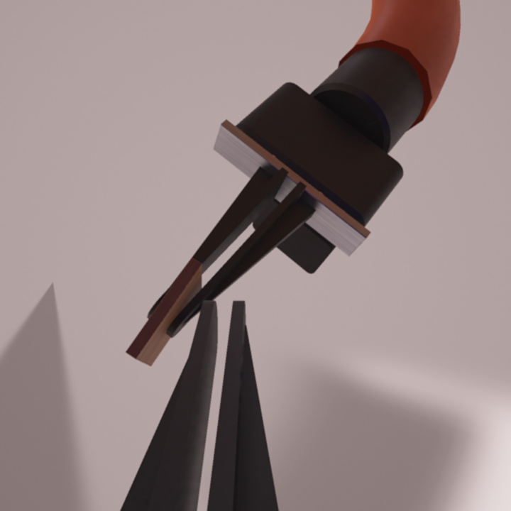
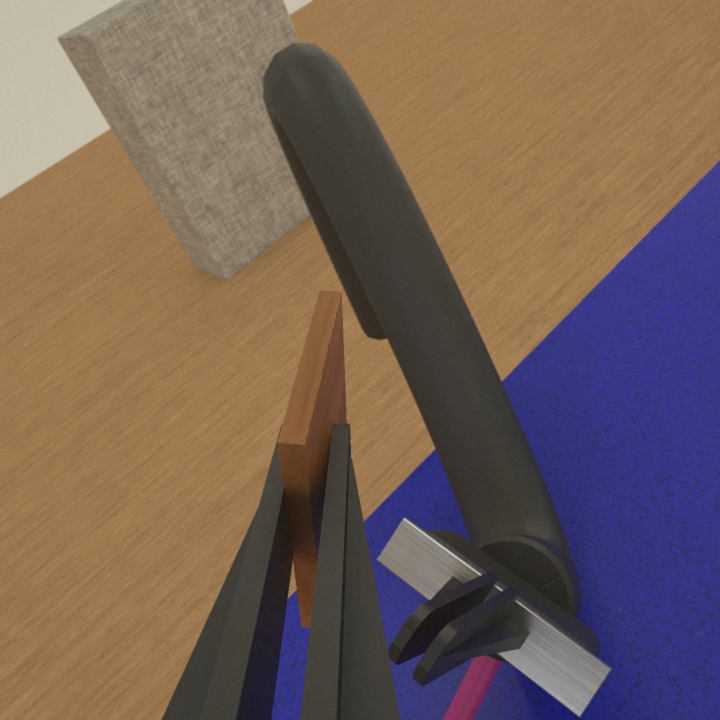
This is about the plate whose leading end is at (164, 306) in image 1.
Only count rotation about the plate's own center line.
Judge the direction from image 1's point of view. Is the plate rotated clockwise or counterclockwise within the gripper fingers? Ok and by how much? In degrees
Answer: counterclockwise, 6 deg

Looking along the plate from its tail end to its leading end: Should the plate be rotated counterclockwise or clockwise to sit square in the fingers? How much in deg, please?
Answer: counterclockwise, 6 deg

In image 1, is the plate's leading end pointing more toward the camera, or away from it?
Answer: toward
